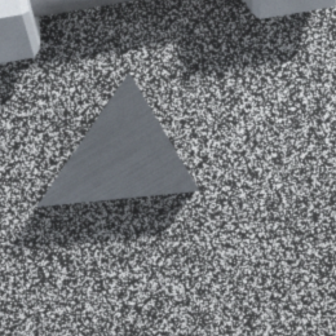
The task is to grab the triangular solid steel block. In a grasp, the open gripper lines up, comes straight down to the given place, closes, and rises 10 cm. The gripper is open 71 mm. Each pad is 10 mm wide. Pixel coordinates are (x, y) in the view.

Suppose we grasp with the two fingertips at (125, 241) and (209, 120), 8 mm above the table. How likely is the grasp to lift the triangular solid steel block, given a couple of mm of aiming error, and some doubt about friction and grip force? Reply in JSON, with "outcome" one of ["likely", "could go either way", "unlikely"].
{"outcome": "unlikely"}
